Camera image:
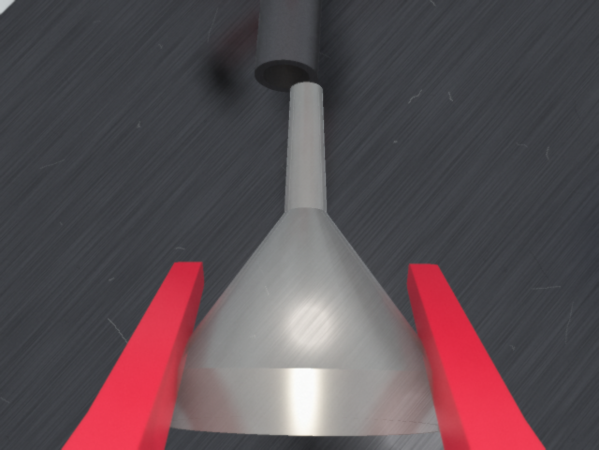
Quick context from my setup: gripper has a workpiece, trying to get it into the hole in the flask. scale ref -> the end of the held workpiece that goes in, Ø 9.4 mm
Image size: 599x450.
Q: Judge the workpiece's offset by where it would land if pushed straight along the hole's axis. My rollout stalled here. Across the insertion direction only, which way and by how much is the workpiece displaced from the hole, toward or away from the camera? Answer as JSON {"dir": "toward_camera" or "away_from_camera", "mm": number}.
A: {"dir": "toward_camera", "mm": 9.7}
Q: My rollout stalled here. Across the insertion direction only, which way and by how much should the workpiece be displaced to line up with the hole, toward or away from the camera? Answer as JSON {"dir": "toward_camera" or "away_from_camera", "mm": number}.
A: {"dir": "away_from_camera", "mm": 9.7}
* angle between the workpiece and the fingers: 46°
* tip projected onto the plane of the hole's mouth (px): (308, 57)
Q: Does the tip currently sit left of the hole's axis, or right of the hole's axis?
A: right
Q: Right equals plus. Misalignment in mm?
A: 5.1 mm
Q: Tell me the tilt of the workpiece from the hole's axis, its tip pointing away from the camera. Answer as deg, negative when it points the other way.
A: 0
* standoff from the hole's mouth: 8.5 mm
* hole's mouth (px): (286, 76)
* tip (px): (306, 90)
